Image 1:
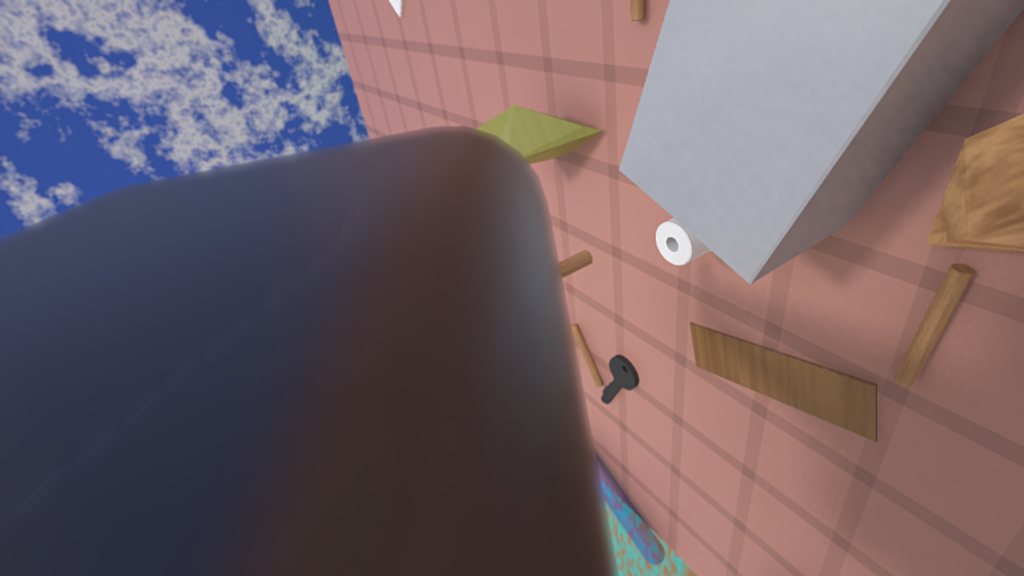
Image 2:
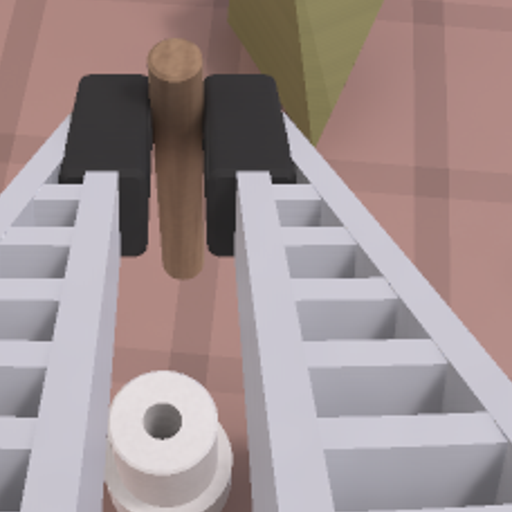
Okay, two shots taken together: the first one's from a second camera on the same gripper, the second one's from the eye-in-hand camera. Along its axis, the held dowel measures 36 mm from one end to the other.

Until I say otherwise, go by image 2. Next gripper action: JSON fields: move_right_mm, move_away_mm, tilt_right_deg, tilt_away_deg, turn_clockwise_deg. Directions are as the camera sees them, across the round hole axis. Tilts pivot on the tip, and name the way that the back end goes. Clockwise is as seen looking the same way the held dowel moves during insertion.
{"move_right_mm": -3.9, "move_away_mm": -9.7, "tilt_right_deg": 0, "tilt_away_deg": 0, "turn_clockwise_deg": 0}
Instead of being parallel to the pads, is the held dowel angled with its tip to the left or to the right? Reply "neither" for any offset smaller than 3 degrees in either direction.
neither
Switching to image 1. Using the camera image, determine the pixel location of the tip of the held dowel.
(588,256)
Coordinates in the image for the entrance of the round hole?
(672,244)
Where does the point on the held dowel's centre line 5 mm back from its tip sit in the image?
(575,263)
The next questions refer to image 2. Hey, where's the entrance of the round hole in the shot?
(162,421)
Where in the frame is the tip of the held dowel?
(183,262)
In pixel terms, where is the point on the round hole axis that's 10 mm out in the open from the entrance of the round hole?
(158,392)
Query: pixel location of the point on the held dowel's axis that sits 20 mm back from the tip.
(179,164)
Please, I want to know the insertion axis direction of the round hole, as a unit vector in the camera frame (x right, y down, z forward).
[0.03, 0.54, 0.84]
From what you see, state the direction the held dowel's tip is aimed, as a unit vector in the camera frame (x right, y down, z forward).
[0.02, 0.55, 0.84]
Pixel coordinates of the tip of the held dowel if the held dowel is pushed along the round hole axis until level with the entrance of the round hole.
(187,347)
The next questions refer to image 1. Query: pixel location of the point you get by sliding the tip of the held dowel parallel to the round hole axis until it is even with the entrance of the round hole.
(647,227)
